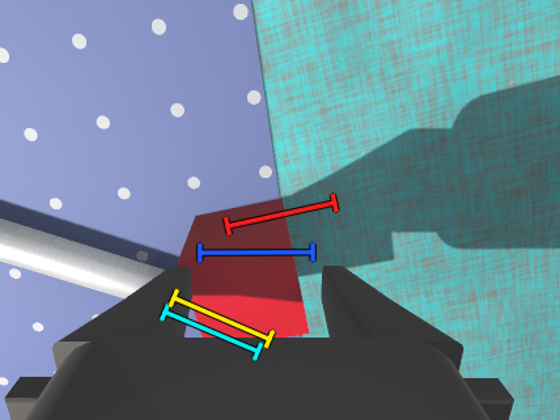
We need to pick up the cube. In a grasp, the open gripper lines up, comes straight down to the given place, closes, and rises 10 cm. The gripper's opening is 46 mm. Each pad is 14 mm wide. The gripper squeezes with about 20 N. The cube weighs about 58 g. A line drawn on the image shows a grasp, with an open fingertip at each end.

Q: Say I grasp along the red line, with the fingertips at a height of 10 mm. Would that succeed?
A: No.
